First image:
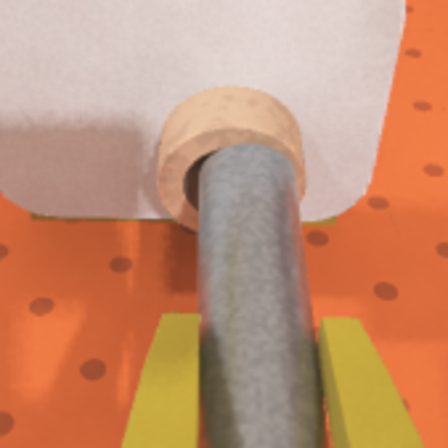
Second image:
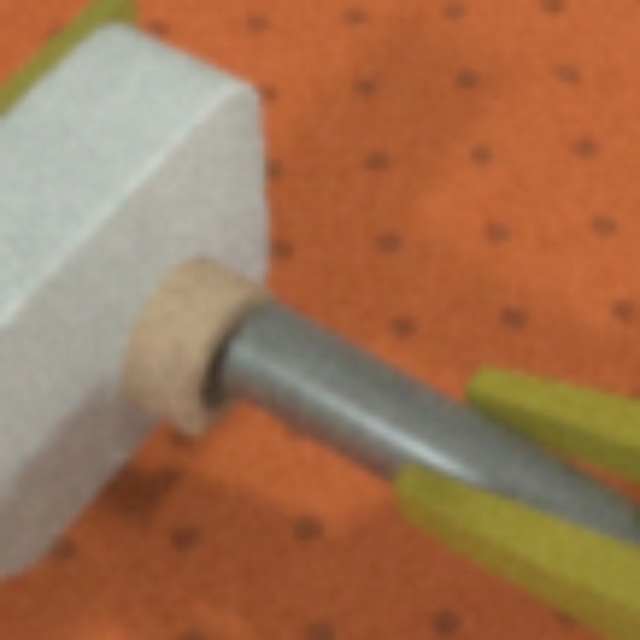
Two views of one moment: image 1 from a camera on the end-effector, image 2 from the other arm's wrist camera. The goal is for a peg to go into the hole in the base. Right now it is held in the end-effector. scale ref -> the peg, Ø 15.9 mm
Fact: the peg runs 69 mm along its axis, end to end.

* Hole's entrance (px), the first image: (231, 185)
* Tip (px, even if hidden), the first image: (246, 175)
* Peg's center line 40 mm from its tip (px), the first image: (259, 387)
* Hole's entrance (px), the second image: (231, 362)
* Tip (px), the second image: (247, 342)
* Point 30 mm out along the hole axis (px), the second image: (397, 451)
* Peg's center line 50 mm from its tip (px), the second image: (531, 503)
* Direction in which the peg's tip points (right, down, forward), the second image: [-0.84, -0.47, 0.26]
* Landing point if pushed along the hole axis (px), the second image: (239, 338)
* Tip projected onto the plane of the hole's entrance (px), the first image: (246, 170)

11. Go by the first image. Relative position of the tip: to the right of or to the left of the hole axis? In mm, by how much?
Right, 2.6 mm

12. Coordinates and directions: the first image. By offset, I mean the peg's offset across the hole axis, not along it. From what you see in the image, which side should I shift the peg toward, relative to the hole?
The left

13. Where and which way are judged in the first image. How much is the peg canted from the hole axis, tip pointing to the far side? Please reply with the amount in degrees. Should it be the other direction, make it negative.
-3

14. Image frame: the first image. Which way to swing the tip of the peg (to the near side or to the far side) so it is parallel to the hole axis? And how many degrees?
Far side, 3 degrees

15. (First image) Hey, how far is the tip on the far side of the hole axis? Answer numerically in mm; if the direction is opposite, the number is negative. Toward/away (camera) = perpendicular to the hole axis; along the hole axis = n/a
-3.3
